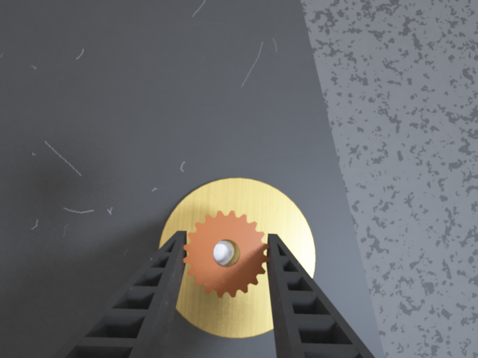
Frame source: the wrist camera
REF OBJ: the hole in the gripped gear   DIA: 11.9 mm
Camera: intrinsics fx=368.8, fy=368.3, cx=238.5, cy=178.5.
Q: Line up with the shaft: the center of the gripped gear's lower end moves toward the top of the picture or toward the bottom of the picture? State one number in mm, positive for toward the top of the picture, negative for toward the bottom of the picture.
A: -0.6

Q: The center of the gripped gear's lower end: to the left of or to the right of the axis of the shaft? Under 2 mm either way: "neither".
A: Right

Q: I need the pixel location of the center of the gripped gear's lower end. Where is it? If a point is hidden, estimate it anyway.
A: (226, 252)

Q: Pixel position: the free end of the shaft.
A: (219, 253)

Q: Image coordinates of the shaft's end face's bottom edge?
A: (219, 262)

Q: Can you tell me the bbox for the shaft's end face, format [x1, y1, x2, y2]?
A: [210, 244, 228, 262]

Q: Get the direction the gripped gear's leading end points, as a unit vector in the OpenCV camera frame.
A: [-0.02, 0.16, 0.99]

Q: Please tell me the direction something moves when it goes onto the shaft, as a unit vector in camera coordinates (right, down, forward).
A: [0.01, 0.16, 0.99]

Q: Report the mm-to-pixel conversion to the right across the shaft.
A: 2.1

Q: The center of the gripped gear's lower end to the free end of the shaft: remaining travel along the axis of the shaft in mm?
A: Unclear when looking along the axis: probably 0 to 19 mm. A side view would help.

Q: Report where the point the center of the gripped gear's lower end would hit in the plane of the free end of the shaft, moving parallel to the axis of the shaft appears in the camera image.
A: (227, 252)

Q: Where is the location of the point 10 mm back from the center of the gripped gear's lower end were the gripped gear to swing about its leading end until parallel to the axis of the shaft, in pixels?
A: (225, 253)
